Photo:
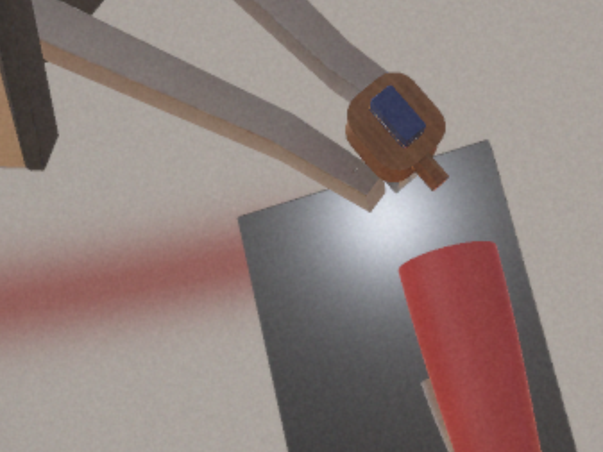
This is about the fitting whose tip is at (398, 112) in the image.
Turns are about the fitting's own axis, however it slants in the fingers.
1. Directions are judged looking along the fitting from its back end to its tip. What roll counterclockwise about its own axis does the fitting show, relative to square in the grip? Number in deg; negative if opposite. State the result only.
12.8
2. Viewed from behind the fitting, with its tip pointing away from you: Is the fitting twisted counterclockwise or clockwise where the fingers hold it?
Counterclockwise
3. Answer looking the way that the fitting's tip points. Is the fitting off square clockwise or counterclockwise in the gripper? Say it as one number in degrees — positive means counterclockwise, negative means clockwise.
12.8
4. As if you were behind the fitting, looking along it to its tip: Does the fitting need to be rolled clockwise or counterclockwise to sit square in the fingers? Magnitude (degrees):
Clockwise, 12.8°
